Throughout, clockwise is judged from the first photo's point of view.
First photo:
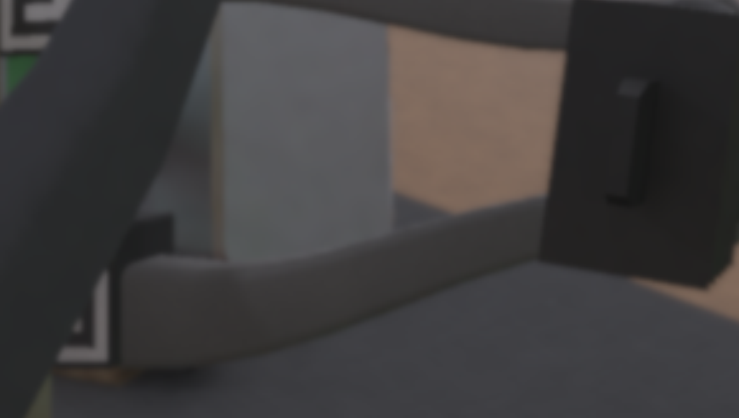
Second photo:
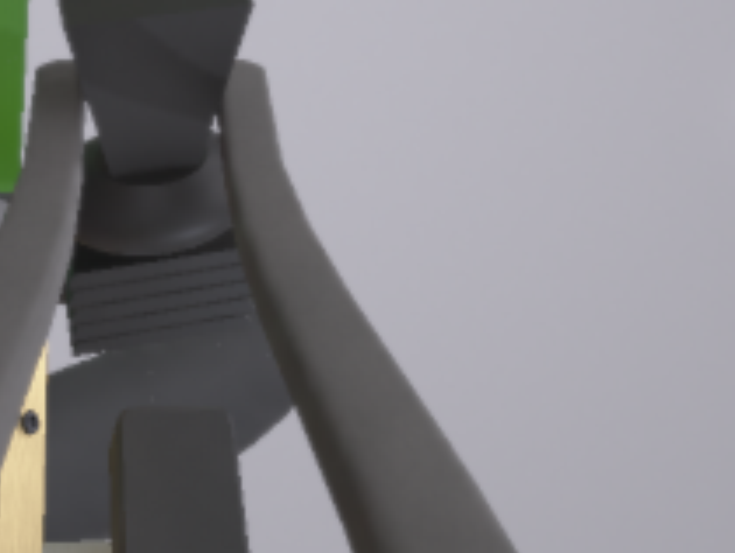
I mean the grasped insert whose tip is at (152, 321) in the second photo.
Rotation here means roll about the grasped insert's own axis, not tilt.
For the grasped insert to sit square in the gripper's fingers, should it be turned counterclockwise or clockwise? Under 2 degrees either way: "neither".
counterclockwise
